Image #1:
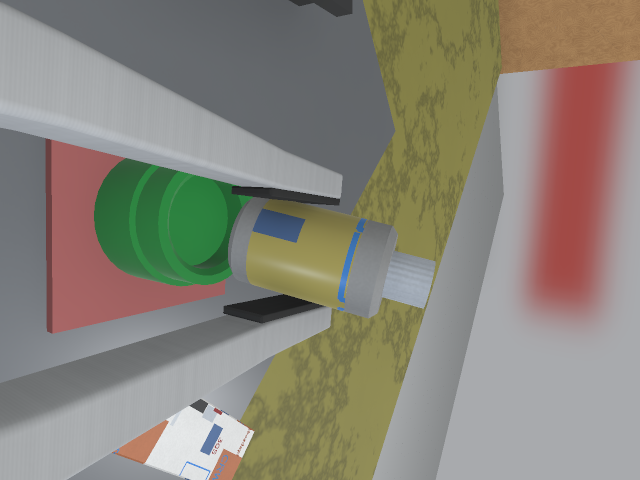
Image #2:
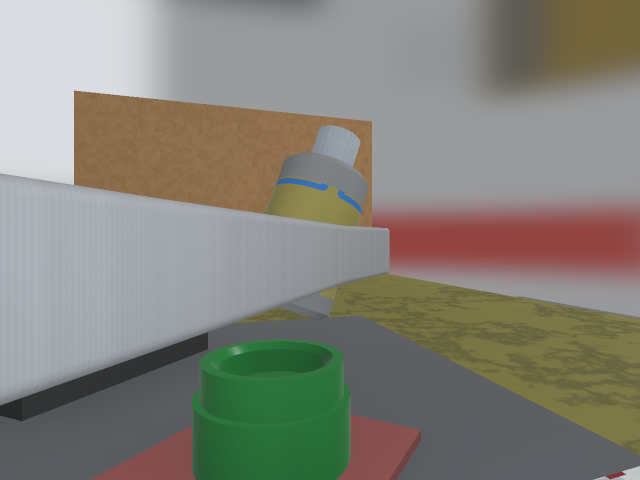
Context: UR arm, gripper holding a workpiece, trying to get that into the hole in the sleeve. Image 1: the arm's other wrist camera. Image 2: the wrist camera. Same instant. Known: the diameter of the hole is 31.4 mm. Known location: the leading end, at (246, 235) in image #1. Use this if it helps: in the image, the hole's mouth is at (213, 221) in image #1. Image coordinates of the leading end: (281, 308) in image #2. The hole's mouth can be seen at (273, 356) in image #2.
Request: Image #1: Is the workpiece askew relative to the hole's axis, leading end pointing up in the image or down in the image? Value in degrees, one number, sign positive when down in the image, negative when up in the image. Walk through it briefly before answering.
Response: Leading end at (246, 235)
50 mm back along its center line: (406, 278)
If it were straight, that would be at (400, 254)
The difference has a component of 26.3 px down in the image
At about 3.77 px/mm, that's 26.3 / 3.77 = 7.0 mm
Its tail end leans asin(7.0 / 50) = 8° that way, so its leading end points up in the image
Final answer: -8
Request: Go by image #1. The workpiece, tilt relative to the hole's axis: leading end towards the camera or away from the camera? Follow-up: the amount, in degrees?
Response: towards, 20 deg
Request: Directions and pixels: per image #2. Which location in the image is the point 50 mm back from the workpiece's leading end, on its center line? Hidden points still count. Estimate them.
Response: (333, 155)
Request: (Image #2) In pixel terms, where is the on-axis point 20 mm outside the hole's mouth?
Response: (273, 288)
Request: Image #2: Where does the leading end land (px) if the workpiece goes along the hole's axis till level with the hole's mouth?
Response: (281, 358)
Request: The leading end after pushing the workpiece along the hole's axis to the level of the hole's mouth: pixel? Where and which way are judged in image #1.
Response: (212, 231)
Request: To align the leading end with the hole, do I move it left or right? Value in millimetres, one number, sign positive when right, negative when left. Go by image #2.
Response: -2.5
